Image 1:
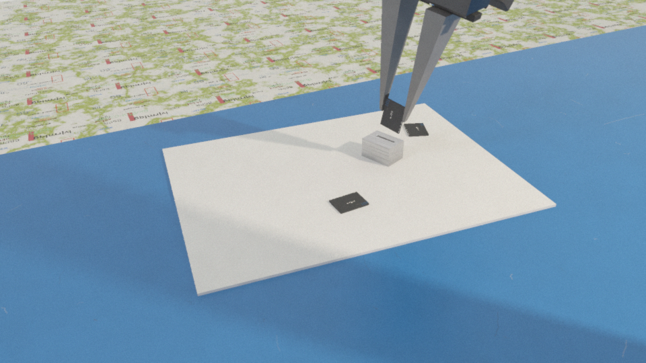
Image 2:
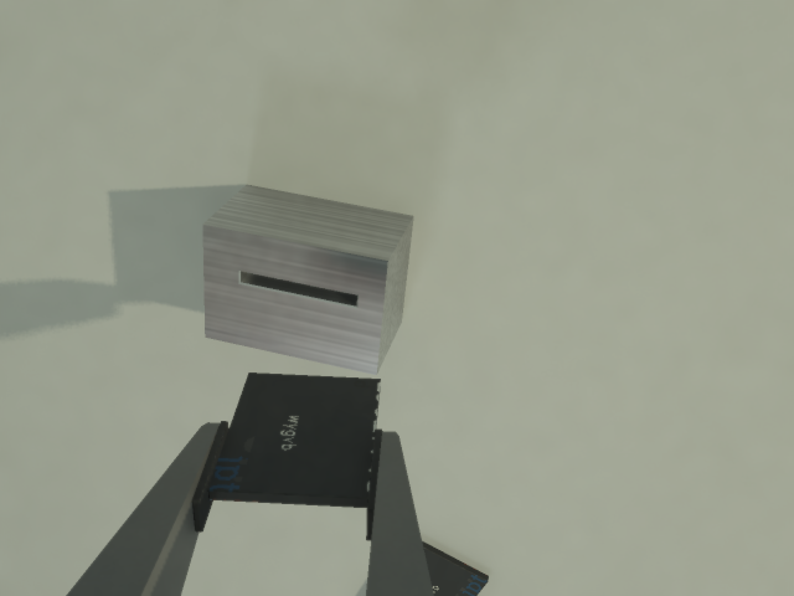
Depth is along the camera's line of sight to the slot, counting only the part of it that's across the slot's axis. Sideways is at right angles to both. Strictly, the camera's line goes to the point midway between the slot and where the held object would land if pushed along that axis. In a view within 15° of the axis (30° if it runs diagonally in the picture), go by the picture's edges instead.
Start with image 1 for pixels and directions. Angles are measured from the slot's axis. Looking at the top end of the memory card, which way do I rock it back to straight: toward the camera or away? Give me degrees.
Away from the camera, 6°

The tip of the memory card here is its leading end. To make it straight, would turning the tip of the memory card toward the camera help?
Yes

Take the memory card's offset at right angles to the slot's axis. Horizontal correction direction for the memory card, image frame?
left

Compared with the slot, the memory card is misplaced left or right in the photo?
Right

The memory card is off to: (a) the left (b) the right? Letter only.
b

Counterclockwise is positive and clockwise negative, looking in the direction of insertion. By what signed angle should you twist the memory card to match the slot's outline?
-4°

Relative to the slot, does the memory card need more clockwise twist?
Yes.

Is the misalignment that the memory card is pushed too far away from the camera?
No

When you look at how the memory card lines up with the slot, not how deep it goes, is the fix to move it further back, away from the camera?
Yes

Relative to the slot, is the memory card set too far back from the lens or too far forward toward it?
Too far forward toward the lens, 11.6 mm.

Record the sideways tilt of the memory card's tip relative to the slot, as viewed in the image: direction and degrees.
Left, 10°

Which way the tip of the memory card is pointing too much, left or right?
It points too much to the left.

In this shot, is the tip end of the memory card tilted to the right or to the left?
It's tilted to the left.
